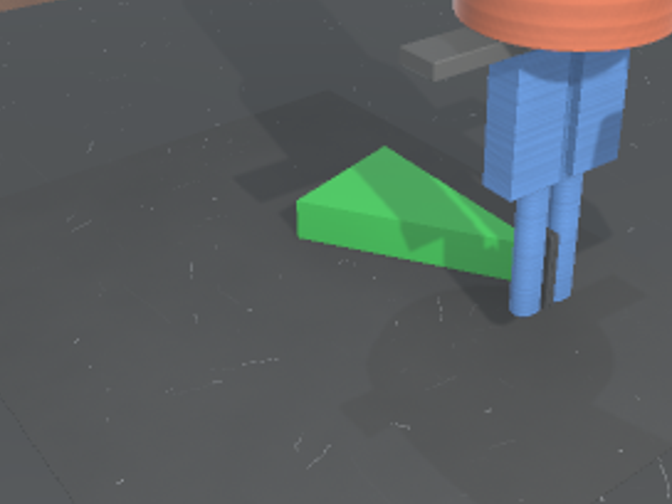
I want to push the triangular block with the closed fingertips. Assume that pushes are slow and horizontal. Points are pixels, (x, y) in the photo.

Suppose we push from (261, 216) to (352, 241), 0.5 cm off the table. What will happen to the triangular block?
It slides, and turns counterclockwise by about 20° (seen from above).
